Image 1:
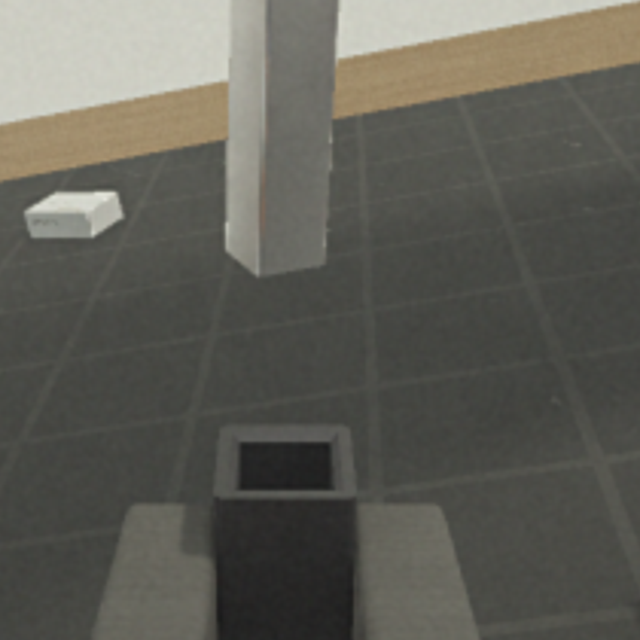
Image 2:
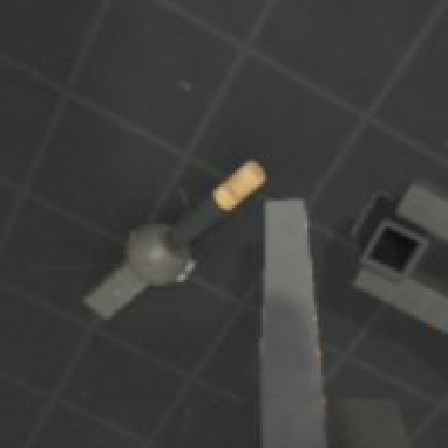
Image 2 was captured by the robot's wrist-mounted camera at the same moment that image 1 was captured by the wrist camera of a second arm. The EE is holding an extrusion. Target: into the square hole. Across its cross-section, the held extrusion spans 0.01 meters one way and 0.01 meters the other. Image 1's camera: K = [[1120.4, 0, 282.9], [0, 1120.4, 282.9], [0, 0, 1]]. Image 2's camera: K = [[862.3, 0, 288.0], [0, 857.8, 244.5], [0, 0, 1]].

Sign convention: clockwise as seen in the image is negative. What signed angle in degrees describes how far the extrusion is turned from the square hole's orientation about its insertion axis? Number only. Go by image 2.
28

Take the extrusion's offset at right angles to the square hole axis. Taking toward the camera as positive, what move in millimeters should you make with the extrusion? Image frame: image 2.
-16.4 mm

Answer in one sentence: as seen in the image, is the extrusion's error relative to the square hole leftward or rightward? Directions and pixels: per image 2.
Its error is leftward.

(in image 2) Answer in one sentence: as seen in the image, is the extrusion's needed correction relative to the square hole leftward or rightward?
Its needed correction is rightward.

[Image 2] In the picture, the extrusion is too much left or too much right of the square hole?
Too much left

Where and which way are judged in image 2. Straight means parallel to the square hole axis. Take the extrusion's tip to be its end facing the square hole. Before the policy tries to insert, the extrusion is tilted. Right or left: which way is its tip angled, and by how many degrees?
Left, 3 degrees
